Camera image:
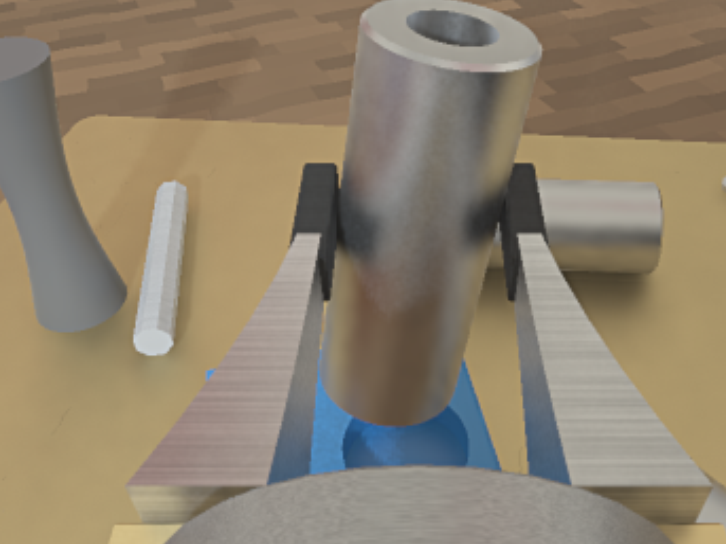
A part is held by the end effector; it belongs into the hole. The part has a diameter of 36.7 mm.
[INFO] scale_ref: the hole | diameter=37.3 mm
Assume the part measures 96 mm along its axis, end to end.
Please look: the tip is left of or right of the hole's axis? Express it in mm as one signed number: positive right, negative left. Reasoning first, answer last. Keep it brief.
Tip at (388, 372), hole at (405, 444)
Gap along the axis ≈ 33.0 mm
Pushed straight in, it lands at (391, 439)
Its miss has a component of 14.4 px left
Scale that way ≈ 3.4 px/mm
Offset = 14.4 / 3.4 = 4.2 mm
Answer: -4.2

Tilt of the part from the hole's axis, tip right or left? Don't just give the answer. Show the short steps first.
Tip at (388, 372)
50 mm back along its center line: (416, 219)
If it were straight, that would be at (382, 237)
The difference has a component of 35.5 px right
At about 4.4 px/mm, that's 35.5 / 4.4 = 8.1 mm
Its tail end leans asin(8.1 / 50) = 9° that way, so its tip points left
Answer: left

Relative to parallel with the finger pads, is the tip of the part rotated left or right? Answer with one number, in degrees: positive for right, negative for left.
-9

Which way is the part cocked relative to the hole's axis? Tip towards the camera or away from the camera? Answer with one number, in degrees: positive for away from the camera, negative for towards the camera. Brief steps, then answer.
Tip at (388, 372)
50 mm back along its center line: (416, 219)
If it were straight, that would be at (382, 237)
The difference has a component of 20.3 px away from the camera
At about 3.01 px/mm, that's 20.3 / 3.01 = 6.7 mm
Its tail end leans asin(6.7 / 50) = 8° that way, so its tip points towards the camera
Answer: -8

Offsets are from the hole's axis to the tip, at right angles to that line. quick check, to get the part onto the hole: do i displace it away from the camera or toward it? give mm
toward the camera, 1.9 mm

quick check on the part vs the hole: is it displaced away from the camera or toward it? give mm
away from the camera, 1.9 mm
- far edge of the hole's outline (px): (403, 391)
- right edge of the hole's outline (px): (468, 442)
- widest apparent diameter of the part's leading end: 137 px
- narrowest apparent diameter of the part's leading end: 100 px
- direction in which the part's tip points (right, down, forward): [-0.15, 0.82, 0.55]
